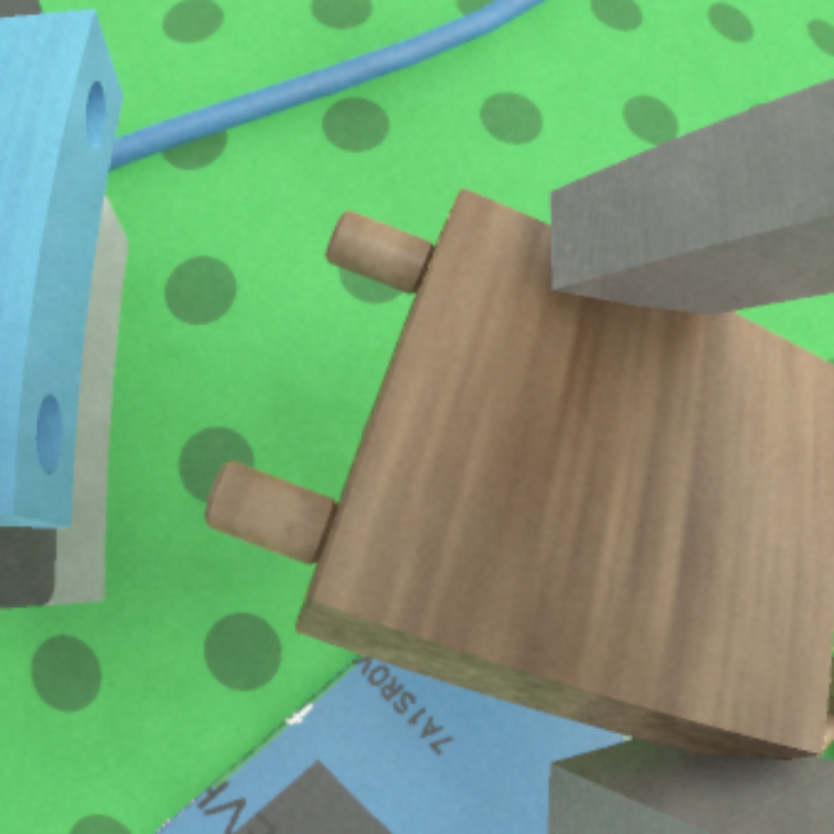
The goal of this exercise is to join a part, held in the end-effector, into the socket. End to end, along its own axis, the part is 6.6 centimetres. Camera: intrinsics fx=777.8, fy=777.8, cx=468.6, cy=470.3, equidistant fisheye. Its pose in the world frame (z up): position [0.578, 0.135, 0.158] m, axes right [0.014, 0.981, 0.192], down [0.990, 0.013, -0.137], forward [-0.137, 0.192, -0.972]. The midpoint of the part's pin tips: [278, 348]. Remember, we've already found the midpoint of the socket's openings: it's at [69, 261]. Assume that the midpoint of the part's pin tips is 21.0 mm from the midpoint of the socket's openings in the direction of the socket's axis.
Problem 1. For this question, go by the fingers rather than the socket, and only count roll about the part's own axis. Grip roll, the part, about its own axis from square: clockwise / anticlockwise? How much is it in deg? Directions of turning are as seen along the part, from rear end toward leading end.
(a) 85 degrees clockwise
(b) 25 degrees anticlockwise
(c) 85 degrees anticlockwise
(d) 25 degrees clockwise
d
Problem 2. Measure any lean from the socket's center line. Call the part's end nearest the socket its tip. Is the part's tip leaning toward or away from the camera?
It's leaning away from the camera.
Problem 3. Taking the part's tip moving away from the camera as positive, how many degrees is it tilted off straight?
5°
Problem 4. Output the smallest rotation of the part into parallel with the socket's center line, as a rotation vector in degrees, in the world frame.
[2, 0, 20]
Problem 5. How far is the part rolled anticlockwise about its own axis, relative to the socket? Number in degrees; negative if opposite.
-17
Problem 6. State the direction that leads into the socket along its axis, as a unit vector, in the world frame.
[0.00, -1.00, 0.00]
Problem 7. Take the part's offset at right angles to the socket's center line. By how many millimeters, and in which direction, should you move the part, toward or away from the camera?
5.4 mm toward the camera
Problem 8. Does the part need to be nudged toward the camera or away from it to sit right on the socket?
Toward it
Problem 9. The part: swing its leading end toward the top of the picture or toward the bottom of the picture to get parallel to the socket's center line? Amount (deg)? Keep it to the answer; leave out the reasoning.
Down, 19 degrees
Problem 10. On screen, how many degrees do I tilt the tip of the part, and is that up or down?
19°, down
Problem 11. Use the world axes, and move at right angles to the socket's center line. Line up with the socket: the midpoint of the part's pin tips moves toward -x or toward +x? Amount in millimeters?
-x, 6.3 mm
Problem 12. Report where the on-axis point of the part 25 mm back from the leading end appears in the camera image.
[502, 434]
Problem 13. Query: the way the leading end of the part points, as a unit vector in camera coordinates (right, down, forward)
[-0.92, -0.35, -0.17]
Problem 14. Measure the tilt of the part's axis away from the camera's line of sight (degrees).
83 degrees
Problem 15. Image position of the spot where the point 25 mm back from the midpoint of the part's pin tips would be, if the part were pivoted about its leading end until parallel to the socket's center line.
[515, 356]
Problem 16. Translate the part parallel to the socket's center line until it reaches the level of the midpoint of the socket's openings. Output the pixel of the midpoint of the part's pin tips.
[83, 347]
